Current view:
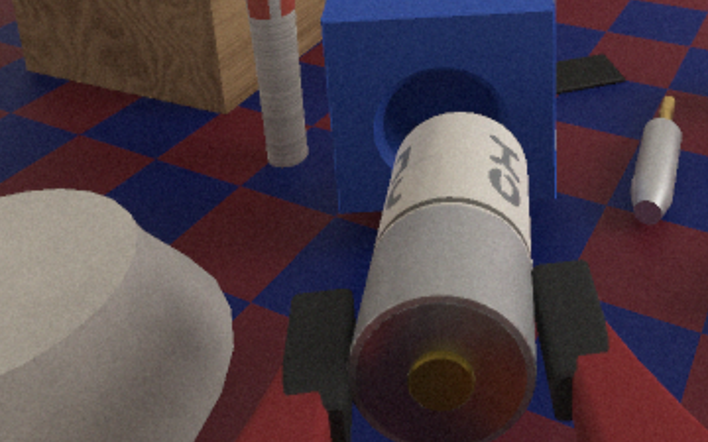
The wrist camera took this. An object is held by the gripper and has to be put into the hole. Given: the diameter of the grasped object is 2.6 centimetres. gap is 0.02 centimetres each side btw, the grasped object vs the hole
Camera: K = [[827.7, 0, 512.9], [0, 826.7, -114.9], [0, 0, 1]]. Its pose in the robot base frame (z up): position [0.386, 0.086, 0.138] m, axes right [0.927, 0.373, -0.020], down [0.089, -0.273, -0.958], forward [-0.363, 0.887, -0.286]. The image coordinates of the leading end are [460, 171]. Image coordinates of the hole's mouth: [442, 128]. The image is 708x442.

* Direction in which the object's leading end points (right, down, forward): [-0.01, -0.22, 0.97]
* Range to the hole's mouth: 19.2 cm
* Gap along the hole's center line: 22.3 mm
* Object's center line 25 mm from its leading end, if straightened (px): [463, 264]
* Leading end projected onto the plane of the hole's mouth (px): [458, 109]

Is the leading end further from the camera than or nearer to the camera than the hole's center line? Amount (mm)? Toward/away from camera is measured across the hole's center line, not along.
Nearer, 4.6 mm

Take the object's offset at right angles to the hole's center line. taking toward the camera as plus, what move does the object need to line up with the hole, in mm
-4.6 mm

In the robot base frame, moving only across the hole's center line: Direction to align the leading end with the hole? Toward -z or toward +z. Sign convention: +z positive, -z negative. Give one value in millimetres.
-4.5

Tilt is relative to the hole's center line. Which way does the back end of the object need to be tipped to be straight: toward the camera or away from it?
The back end needs to be tipped away from the camera.

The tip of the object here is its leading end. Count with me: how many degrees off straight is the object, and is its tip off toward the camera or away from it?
3.6 degrees, away from the camera.

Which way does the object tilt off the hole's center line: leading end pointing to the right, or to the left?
Right

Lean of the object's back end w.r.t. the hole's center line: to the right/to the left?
Left

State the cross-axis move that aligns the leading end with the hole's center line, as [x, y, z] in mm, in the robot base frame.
[-3.4, -1.7, -4.5]

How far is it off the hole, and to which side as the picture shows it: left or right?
3.7 mm to the right

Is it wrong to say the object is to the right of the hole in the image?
No

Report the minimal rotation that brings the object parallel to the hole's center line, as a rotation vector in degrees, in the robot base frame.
[3, 2, 4]
